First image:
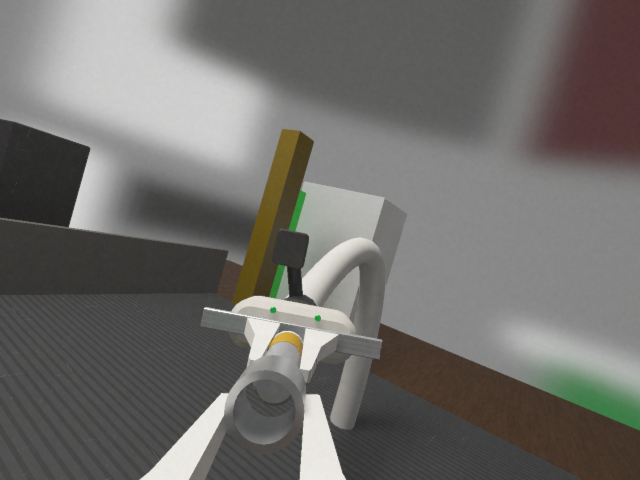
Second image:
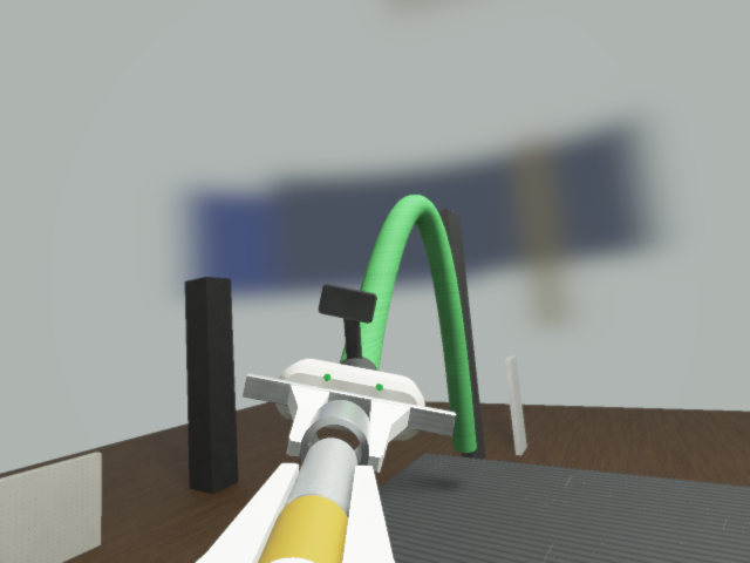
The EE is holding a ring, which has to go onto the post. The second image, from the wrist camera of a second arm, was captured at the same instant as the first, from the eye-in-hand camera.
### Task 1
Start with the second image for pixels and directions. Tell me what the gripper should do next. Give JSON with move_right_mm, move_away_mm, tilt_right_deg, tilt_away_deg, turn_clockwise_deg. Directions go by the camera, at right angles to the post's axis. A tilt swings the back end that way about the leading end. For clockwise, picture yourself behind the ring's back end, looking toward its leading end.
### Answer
{"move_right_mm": 0.0, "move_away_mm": 0.4, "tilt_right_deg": 0, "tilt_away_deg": 0, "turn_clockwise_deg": 0}
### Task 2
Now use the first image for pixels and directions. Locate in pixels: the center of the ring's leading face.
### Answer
x=272, y=389
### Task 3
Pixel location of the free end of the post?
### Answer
x=274, y=383
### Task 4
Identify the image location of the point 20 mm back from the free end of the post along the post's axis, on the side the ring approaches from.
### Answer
x=268, y=401
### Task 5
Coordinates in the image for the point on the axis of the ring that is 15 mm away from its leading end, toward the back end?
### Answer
x=267, y=404
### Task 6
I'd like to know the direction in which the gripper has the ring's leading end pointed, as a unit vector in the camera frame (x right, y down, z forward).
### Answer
[-0.01, 0.10, 1.00]
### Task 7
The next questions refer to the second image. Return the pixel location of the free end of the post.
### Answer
x=331, y=462
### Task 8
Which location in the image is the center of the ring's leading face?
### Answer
x=334, y=451
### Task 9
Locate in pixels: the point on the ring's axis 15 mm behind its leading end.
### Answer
x=338, y=436
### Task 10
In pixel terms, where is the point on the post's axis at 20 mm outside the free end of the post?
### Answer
x=337, y=440
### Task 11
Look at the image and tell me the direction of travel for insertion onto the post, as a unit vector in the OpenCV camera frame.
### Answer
[-0.01, 0.00, -1.00]
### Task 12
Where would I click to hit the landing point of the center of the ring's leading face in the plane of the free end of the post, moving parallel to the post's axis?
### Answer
x=331, y=461
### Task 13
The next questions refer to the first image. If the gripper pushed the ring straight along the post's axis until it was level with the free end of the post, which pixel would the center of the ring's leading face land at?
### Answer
x=274, y=382
